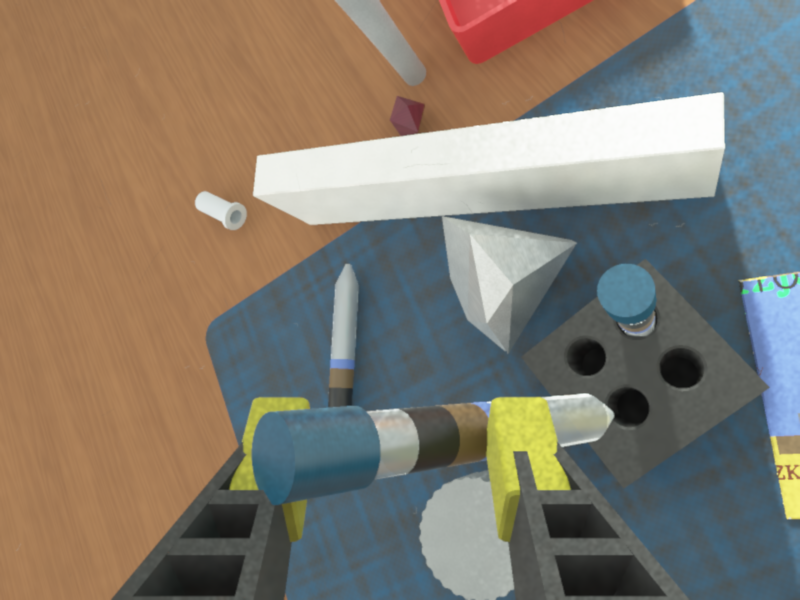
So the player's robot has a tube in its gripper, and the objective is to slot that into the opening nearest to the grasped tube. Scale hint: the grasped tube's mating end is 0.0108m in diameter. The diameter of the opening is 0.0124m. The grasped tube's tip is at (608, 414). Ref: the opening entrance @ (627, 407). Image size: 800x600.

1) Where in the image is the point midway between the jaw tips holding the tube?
(400, 422)
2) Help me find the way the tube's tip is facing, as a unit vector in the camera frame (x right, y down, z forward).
[0.76, 0.06, 0.64]
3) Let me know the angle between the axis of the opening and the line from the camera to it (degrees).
3°
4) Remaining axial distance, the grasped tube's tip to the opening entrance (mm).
Unclear from nearly end-on: probably 28 to 49 mm. A side view would help.
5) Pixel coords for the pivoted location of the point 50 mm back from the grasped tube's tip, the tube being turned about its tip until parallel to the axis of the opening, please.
(580, 419)
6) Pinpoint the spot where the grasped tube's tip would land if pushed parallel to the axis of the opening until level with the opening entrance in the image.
(622, 412)
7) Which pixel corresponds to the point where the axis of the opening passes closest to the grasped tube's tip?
(615, 407)
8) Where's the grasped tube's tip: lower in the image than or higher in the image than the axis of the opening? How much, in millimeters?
Lower, 1.7 mm
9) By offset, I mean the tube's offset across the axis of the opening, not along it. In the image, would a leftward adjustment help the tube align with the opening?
No
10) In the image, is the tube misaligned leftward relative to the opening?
Yes
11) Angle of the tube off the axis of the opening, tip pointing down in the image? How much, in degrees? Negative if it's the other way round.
-3
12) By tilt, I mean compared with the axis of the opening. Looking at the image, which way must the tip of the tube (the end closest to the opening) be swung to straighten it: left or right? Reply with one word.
left
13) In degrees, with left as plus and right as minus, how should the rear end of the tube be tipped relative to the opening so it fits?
-25°
